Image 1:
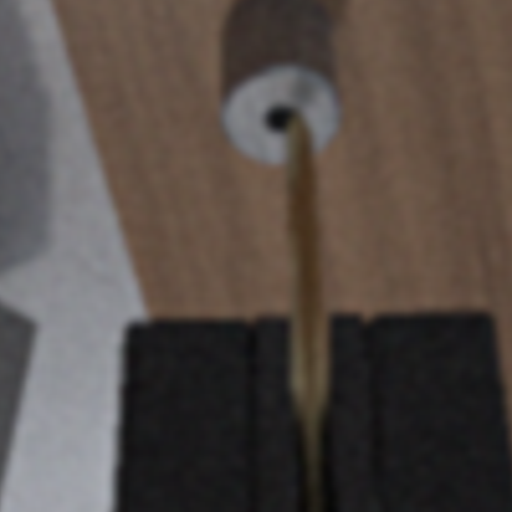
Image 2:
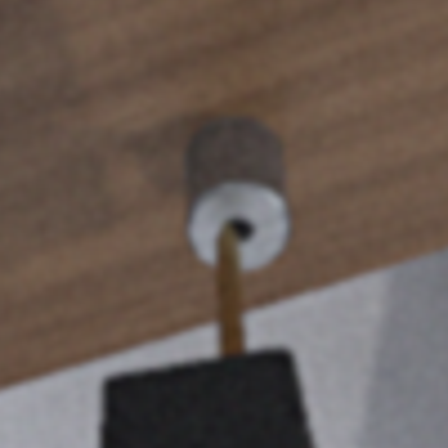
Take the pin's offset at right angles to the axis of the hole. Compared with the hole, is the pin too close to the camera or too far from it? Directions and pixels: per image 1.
Too close
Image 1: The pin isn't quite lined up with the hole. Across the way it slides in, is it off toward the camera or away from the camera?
toward
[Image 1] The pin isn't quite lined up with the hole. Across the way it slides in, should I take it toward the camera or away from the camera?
away
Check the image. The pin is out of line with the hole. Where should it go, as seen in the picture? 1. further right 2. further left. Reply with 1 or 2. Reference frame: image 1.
2
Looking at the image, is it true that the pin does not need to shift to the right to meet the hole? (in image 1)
Yes
